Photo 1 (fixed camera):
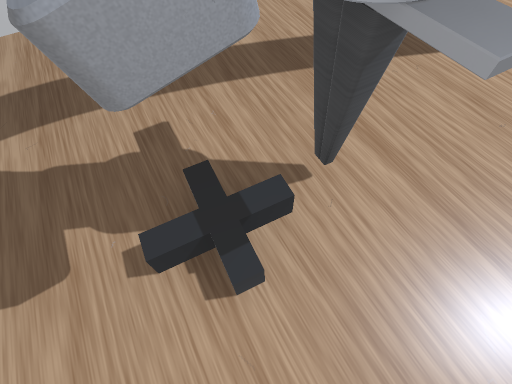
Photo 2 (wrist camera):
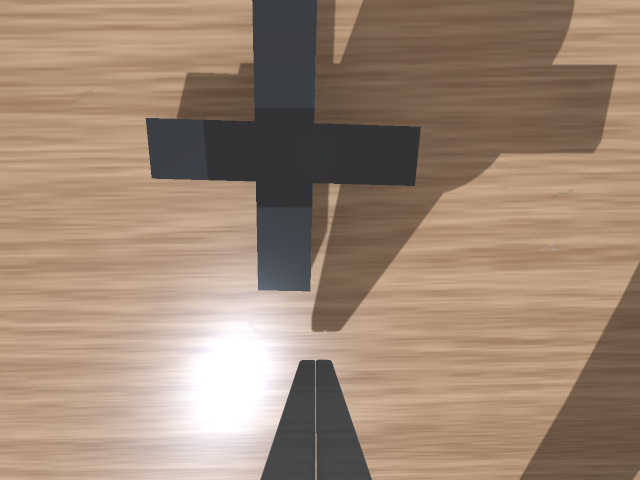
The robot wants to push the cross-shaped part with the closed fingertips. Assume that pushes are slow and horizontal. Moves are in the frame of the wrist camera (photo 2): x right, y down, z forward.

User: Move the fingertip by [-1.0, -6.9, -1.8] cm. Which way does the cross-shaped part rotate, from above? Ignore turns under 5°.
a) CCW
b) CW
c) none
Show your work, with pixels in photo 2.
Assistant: The push goes from [315, 365] to [285, 172].
In photo 2, it goes mostly up.
The center of mass is at [287, 153].
The push's line passes through the center of mass.
Pushing up, through the center of mass, slides it with almost no turn.
Answer: c

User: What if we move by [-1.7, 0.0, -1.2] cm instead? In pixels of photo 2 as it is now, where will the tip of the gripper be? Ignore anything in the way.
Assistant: [264, 379]

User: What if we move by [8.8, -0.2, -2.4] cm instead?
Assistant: [604, 388]
